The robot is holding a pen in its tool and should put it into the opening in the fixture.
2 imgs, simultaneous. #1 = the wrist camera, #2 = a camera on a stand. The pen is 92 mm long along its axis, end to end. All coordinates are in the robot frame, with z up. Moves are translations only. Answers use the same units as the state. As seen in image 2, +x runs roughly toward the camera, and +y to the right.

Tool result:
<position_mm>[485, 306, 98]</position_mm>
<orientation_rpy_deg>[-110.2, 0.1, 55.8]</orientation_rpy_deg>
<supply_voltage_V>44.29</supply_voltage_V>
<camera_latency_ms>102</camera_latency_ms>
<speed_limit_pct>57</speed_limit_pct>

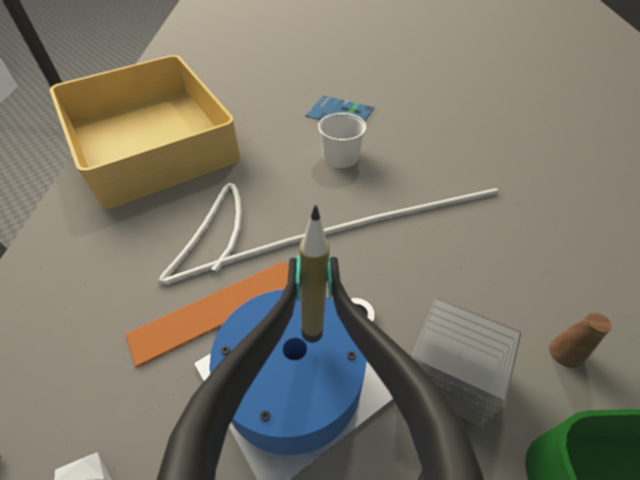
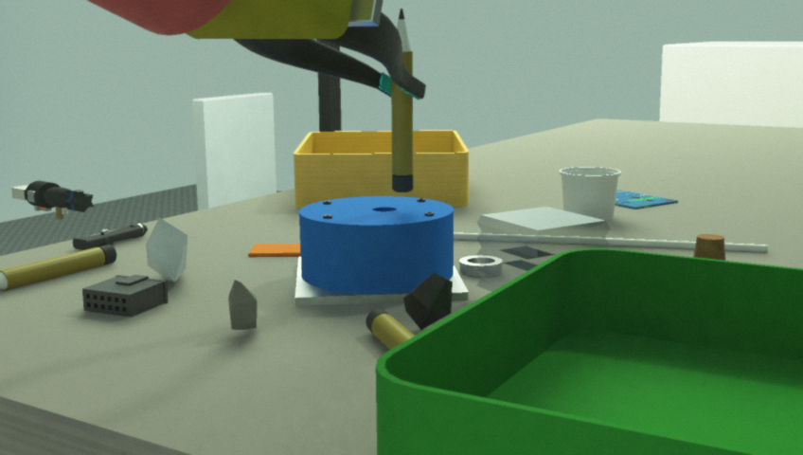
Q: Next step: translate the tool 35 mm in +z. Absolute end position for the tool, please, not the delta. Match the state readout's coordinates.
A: [485, 306, 133]
